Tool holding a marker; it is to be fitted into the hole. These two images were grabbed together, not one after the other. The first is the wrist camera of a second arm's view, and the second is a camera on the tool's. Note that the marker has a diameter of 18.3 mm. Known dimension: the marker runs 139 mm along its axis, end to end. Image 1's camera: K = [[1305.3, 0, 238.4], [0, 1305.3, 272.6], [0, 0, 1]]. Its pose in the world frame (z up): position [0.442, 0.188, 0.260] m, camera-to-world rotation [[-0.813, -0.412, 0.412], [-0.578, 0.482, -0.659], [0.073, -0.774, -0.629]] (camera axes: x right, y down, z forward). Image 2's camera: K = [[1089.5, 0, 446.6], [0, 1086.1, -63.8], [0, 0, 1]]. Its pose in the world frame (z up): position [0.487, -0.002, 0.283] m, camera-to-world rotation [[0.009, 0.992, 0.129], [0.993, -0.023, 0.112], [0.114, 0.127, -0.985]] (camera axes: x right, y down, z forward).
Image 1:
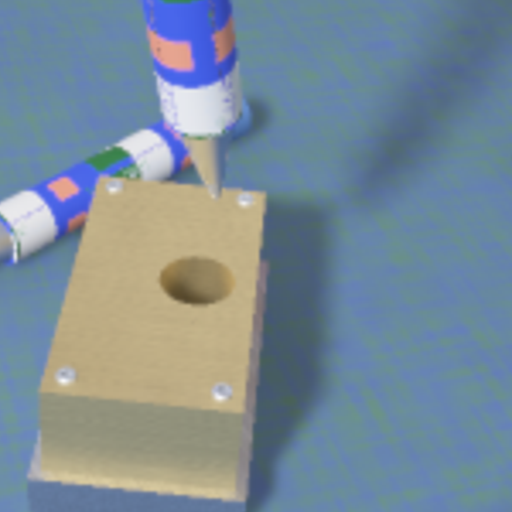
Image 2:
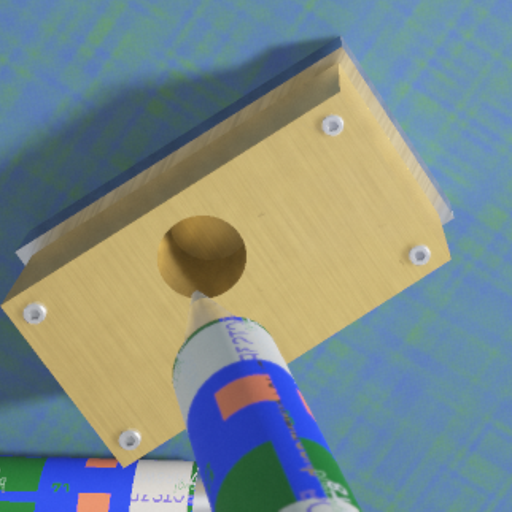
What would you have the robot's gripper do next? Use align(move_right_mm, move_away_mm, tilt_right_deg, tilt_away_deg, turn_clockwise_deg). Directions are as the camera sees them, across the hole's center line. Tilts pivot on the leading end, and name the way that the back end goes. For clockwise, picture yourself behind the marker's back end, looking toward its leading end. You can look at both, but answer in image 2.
align(-0.8, 6.0, -15, 4, 0)
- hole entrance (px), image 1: [197, 280]
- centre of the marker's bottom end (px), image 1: [216, 196]
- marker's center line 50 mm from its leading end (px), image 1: [193, 43]
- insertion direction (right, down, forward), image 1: [-0.07, 0.77, 0.63]
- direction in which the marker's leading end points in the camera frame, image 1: [0.09, 0.61, 0.79]
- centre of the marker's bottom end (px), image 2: [196, 295]
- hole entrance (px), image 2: [202, 257]
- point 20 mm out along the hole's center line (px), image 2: [191, 297]
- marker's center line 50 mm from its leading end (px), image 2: [250, 427]
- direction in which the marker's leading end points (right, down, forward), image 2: [-0.38, -0.11, 0.92]
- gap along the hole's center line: 31.3 mm
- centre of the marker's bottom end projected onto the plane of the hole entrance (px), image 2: [211, 233]
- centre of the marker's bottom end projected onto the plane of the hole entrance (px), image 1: [208, 293]
